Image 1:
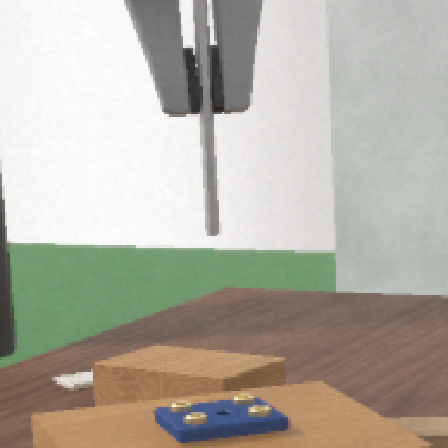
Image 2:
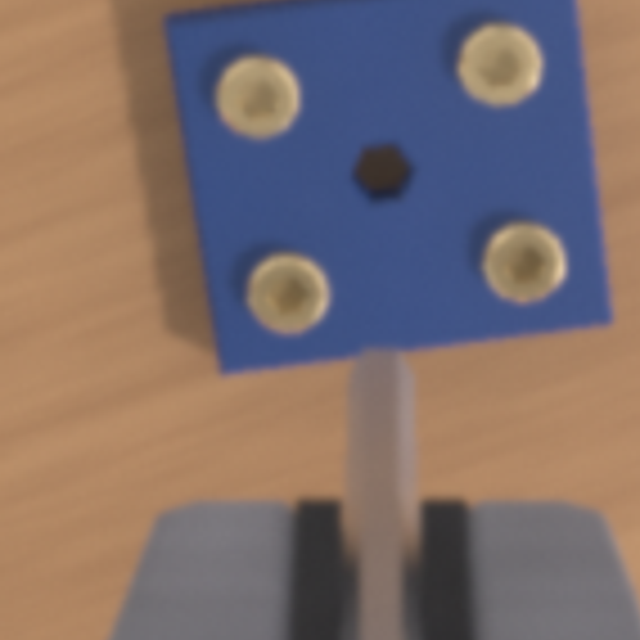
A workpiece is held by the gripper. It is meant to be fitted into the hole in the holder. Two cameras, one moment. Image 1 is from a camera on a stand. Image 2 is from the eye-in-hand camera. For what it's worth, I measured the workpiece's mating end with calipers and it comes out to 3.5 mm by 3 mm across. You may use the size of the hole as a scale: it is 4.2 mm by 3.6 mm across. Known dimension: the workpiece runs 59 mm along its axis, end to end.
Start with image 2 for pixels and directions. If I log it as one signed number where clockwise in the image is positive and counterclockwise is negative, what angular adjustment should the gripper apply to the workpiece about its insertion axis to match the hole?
-8°
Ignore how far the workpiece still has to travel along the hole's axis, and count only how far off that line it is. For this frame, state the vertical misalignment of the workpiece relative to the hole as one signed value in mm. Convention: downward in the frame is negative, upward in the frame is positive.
-0.8 mm
